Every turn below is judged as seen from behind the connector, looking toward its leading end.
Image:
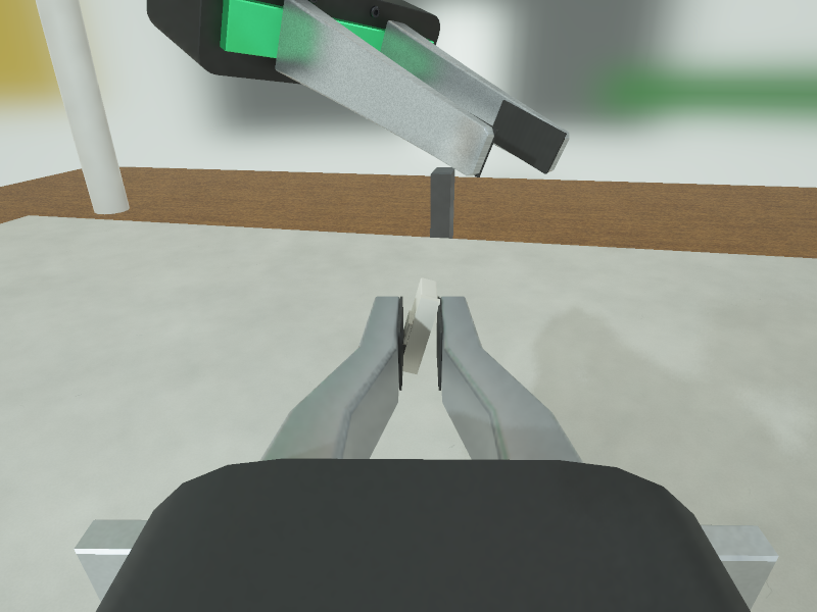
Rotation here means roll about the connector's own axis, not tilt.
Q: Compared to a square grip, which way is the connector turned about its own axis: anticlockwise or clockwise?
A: Clockwise
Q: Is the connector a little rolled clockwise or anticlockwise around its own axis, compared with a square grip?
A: Clockwise
